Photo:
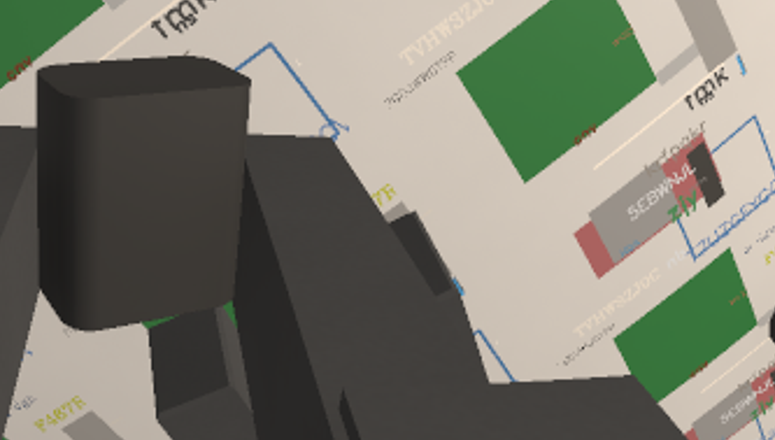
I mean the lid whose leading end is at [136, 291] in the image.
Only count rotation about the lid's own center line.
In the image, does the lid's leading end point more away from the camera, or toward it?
away
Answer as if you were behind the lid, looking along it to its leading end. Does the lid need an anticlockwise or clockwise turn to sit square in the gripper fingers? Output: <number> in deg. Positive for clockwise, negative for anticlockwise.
+24
